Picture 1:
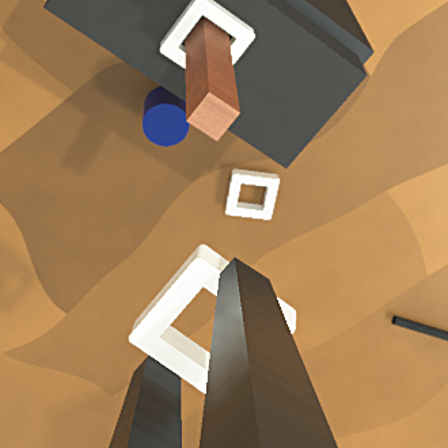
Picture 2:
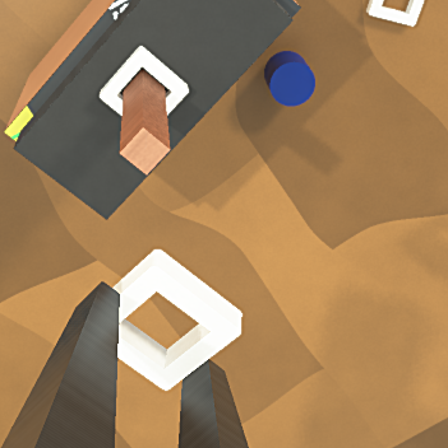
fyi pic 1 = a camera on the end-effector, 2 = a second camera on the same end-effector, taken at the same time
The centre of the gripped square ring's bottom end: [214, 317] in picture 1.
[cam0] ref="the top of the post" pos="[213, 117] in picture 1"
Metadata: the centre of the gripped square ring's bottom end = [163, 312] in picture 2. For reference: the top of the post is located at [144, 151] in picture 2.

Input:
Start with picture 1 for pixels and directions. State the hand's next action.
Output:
Swing the gripped square ring's tail end 8° right and 7° to the far side, pivoting on its leading end. Move the gripped square ring 2 mm right and 3 mm to the near side. Then push it straight on.
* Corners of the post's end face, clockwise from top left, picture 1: [209, 92], [240, 113], [217, 141], [186, 121]
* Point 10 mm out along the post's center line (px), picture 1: [214, 137]
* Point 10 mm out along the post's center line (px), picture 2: [145, 167]
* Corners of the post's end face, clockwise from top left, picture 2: [143, 127], [170, 149], [146, 175], [119, 153]
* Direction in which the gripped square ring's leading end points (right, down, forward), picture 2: [0.09, -0.54, 0.84]
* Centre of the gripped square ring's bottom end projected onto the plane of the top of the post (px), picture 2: [156, 160]
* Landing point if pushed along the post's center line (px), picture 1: [203, 129]
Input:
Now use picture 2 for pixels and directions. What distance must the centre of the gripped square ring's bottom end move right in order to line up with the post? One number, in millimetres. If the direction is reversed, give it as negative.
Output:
-3
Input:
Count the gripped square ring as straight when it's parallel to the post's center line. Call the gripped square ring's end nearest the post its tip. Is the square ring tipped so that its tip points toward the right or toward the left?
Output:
Its tip points toward the right.
